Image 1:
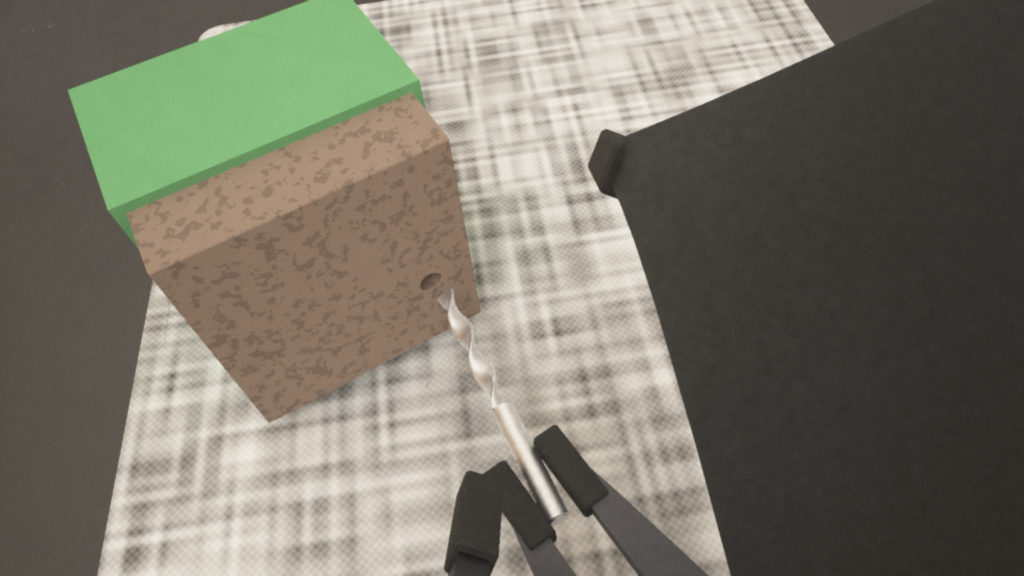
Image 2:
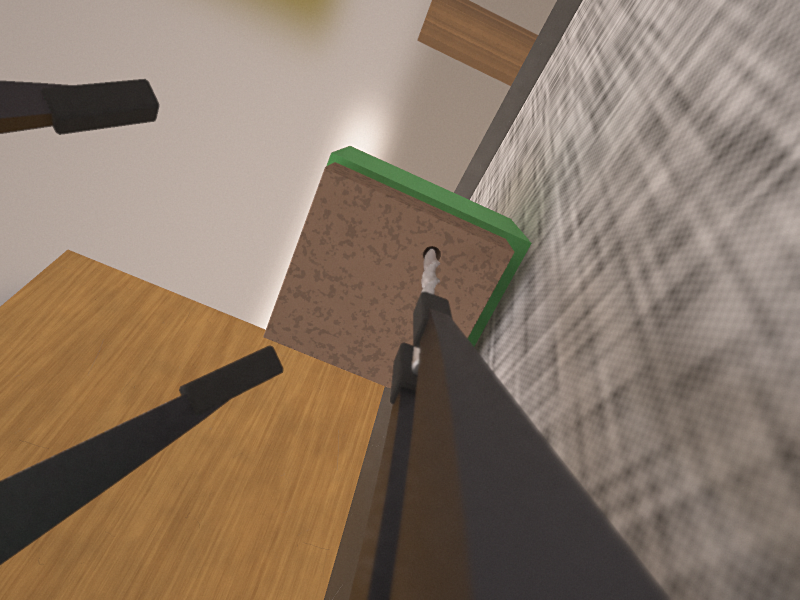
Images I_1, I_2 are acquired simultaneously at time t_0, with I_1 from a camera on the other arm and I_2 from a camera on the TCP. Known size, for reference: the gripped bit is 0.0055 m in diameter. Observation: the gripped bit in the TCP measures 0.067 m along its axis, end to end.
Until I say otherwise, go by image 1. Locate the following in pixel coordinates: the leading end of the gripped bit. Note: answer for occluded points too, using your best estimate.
[445, 294]
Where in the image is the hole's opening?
[431, 281]
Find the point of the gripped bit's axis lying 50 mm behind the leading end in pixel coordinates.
[525, 453]
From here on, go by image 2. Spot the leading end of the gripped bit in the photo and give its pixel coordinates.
[432, 256]
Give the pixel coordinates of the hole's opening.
[432, 255]
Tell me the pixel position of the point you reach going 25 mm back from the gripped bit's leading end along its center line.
[430, 287]
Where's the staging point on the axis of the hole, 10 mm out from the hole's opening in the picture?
[432, 263]
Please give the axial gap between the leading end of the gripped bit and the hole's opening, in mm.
6 mm
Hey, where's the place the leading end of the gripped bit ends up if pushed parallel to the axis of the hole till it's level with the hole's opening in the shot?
[432, 251]
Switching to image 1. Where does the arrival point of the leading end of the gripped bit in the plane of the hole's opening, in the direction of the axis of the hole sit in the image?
[434, 278]
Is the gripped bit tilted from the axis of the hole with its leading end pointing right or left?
Right
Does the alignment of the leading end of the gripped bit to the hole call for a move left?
Yes
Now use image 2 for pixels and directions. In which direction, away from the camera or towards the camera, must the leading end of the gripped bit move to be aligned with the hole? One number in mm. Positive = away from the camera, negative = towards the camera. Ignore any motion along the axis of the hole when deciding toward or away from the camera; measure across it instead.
1
